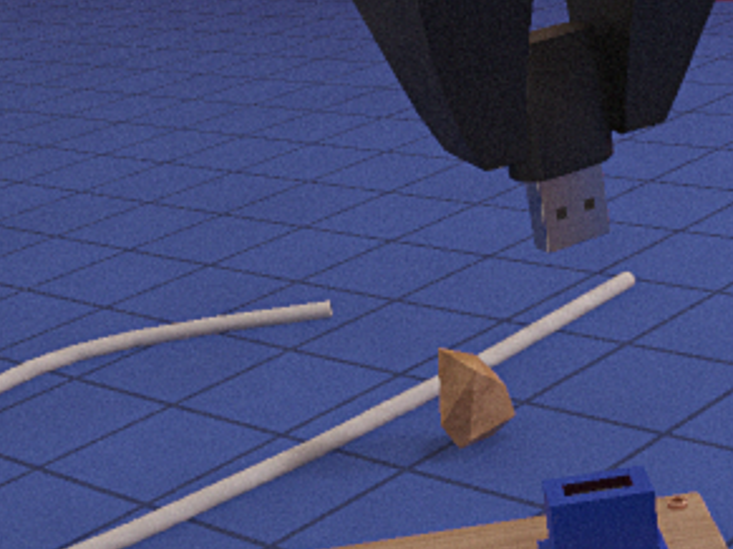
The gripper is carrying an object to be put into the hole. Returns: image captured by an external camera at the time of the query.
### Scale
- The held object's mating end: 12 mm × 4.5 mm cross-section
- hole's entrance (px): (597, 485)
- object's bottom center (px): (573, 241)
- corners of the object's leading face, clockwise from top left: (534, 249), (596, 228), (611, 232), (549, 254)
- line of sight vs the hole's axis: 64°
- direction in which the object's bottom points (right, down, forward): [0.16, 0.86, 0.49]
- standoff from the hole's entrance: 45.7 mm
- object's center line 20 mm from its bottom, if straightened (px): (561, 115)
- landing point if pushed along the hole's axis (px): (597, 495)
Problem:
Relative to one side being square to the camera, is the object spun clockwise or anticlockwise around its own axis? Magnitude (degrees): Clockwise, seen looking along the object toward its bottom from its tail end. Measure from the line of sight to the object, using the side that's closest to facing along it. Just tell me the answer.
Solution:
30° anticlockwise
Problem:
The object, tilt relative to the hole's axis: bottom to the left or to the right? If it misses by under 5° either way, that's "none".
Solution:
none
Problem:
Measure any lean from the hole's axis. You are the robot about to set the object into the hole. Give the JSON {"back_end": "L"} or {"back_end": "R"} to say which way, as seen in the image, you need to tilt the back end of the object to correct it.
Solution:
{"back_end": "R"}
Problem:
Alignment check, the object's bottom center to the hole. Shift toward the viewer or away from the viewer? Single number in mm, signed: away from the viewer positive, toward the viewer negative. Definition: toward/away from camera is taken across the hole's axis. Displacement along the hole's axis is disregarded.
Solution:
3.8
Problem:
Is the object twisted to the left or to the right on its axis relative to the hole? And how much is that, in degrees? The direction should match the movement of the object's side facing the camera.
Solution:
23° right
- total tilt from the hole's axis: 3°
